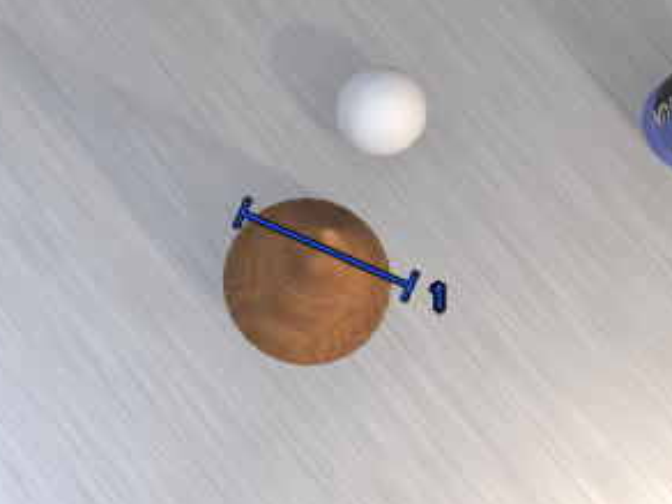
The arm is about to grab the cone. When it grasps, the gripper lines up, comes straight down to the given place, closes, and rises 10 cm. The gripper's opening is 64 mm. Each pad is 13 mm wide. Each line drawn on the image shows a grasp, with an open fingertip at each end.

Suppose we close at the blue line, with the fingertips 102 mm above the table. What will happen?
It's held firmly, and lifts cleanly.
